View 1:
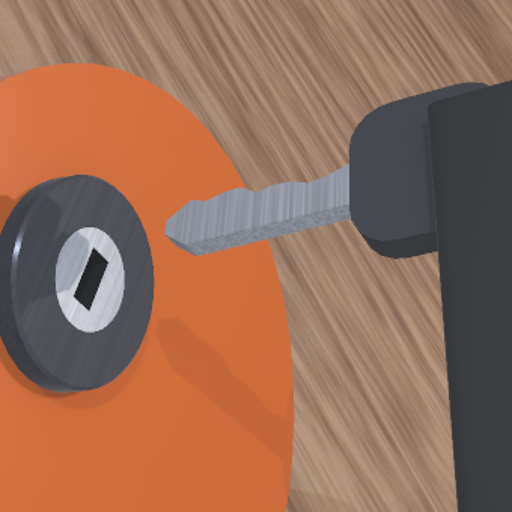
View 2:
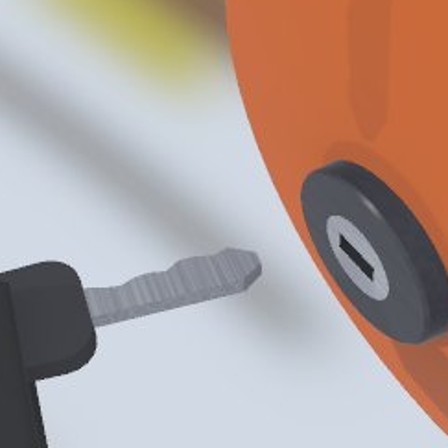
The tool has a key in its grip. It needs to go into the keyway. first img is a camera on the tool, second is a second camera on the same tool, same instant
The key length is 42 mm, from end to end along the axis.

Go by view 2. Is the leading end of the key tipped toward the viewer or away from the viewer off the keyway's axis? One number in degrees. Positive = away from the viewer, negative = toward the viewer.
-2

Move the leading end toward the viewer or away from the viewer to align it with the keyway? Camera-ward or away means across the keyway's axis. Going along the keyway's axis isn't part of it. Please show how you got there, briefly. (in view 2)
View 2: leading end at [258, 263], keyway at [356, 257]
View 1: leading end at [171, 233], keyway at [91, 278]
Let g be the gap along the axis, d the offset away from view 2's camera, and s the offset downward in view 2
s ≈ -4.2 mm
In view 2 it looks 10.4 mm out along the axis: 0.94 g + 0.33 d + 0.01 s = 10.4
In view 1 it looks -4.1 mm across the axis (down is positive): -0.93 d + 0.37 s = -4.1
Solving: g = 10.1 mm, d = 2.7 mm
Answer: Toward

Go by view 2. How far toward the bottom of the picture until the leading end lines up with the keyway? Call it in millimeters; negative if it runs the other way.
4.2

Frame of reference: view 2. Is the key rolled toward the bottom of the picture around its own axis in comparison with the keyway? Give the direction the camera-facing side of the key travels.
No

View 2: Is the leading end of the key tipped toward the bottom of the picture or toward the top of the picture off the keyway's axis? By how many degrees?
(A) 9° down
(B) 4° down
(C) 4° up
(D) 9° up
A
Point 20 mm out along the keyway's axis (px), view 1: [231, 261]
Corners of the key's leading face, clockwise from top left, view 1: [166, 220], [177, 232], [176, 246], [164, 234]
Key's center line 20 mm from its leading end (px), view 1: [325, 194]
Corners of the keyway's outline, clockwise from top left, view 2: [339, 232], [374, 268], [373, 283], [339, 246]
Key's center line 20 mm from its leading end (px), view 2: [113, 299]
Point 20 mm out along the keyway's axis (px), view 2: [207, 318]
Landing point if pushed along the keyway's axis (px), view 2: [332, 232]
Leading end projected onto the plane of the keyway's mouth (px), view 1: [104, 242]

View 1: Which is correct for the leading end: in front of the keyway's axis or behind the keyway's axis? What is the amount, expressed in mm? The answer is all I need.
2.9 mm behind

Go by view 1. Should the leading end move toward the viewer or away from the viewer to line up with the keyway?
Toward
